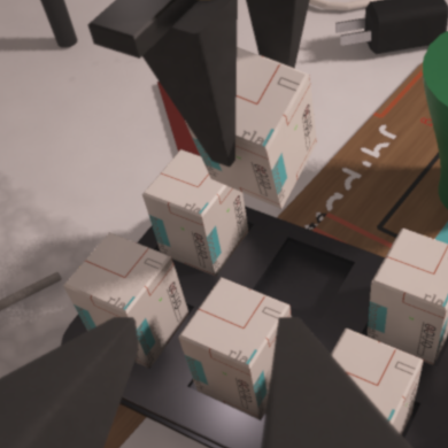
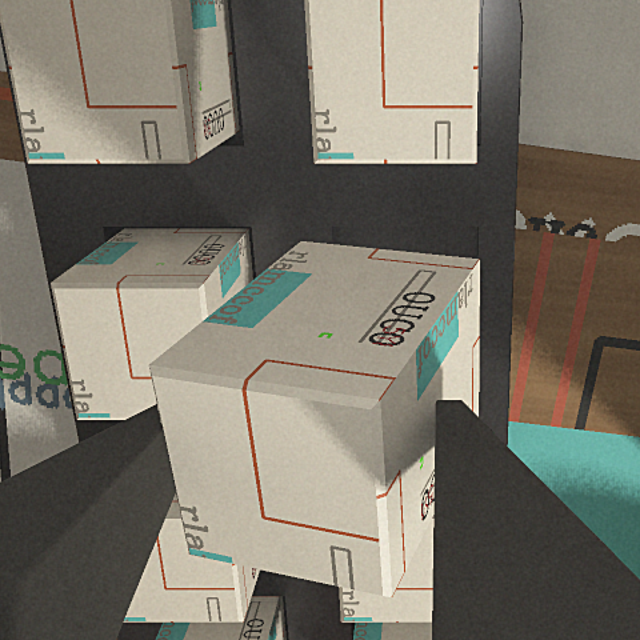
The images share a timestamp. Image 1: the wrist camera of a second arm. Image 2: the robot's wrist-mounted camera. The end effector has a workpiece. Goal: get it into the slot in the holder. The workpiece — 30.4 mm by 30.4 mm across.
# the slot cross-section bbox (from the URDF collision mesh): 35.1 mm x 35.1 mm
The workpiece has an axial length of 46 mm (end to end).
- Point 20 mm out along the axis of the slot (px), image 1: (302, 248)
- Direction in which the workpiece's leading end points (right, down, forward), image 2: [0.30, -0.49, 0.82]
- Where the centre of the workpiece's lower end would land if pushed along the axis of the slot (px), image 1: (275, 264)
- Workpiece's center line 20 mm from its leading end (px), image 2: (348, 390)
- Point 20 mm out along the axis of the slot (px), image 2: (402, 325)
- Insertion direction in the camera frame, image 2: [0.00, -0.41, 0.91]
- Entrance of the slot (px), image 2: (405, 297)
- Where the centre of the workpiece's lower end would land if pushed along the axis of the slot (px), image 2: (407, 237)

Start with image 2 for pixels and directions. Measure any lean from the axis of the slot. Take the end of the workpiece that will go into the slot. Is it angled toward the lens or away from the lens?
Toward the lens

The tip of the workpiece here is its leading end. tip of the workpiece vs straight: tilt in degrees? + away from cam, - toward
-9°
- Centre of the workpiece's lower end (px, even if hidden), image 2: (394, 332)

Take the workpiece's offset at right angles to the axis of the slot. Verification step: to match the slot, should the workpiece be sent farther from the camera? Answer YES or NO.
YES

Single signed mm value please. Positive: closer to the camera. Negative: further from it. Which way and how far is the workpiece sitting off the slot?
14.9
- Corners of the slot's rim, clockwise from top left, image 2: (330, 226), (478, 226), (476, 363), (337, 363)

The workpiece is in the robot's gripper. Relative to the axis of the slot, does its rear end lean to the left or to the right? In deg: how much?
16 degrees left
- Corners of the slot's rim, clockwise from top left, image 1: (288, 236), (355, 262), (321, 319), (251, 290)
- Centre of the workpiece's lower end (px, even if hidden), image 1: (264, 162)
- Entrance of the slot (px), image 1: (304, 276)
